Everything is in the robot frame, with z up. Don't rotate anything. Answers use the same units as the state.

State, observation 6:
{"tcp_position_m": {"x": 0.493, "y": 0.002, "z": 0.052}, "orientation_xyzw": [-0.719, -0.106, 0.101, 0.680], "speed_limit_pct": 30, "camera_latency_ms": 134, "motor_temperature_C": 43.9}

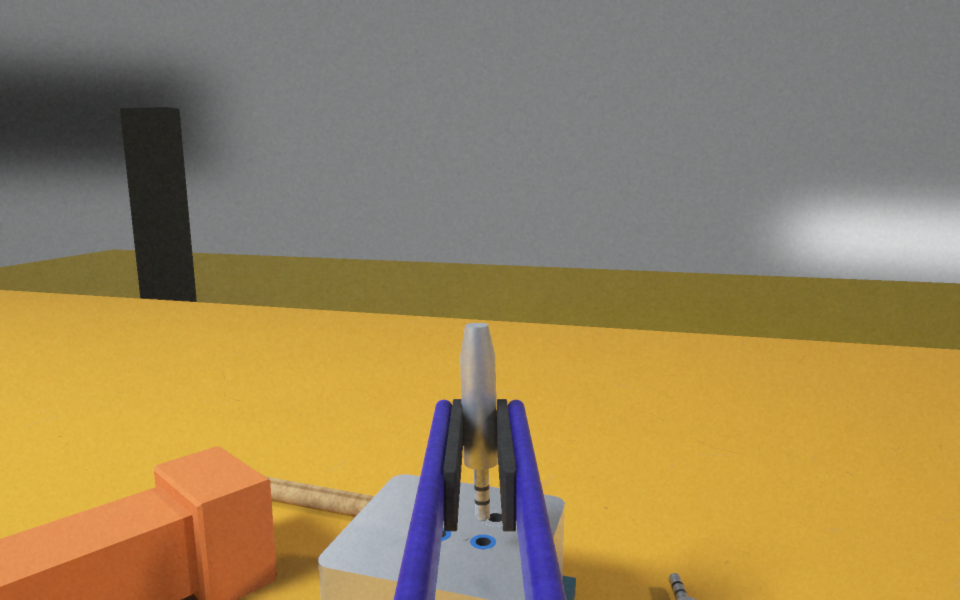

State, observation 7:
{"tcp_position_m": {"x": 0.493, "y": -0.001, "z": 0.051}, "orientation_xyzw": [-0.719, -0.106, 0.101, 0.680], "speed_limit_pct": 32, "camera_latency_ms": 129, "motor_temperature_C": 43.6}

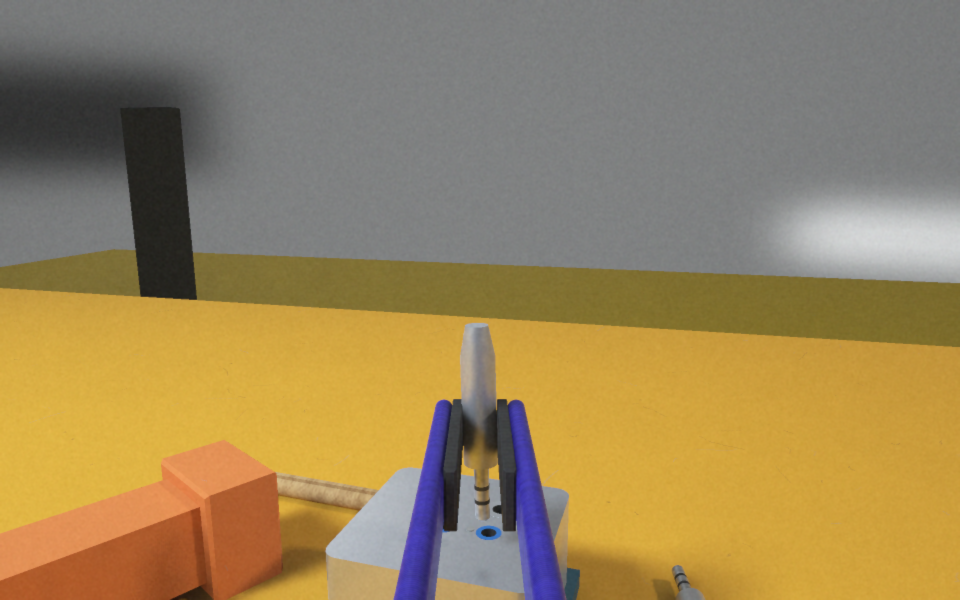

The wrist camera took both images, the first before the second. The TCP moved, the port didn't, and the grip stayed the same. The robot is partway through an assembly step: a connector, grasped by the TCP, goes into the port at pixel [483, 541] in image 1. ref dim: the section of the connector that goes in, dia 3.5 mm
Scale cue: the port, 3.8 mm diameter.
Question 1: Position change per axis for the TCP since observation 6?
{"x": 0.000, "y": -0.003, "z": -0.001}

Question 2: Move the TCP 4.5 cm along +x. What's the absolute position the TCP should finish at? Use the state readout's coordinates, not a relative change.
{"x": 0.538, "y": -0.001, "z": 0.051}
